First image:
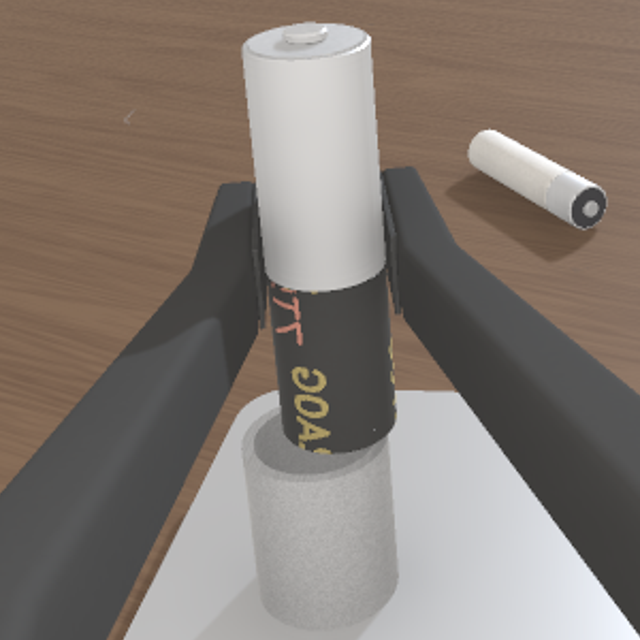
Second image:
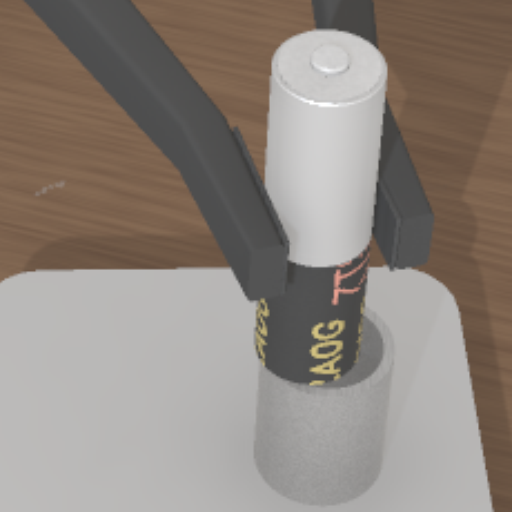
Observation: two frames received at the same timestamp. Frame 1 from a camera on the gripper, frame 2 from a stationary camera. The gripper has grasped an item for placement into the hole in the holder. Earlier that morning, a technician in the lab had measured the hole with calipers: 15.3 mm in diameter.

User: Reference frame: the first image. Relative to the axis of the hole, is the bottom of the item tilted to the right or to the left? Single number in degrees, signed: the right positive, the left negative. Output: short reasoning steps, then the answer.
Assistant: Bottom at (339, 422)
50 mm back along its center line: (305, 39)
If it were straight, that would be at (305, 39)
The difference has a component of 0.0 px to the left
At about 9.04 px/mm, that's 0.0 / 9.04 = 0.0 mm
Its rear end leans asin(0.0 / 50) = 0° that way
Answer: 0
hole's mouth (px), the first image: (315, 437)
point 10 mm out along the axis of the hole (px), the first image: (308, 368)
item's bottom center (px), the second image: (307, 346)
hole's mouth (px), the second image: (327, 345)
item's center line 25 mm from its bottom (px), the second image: (318, 211)
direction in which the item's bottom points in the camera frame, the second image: [-0.04, 0.82, 0.57]
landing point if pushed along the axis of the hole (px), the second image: (306, 353)
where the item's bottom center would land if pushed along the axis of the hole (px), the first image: (340, 431)

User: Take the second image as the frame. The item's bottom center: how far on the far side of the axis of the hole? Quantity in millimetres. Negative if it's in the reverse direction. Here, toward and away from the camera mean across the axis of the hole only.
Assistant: -1.8

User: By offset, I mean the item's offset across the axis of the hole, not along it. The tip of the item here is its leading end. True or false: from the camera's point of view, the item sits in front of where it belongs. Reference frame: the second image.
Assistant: True
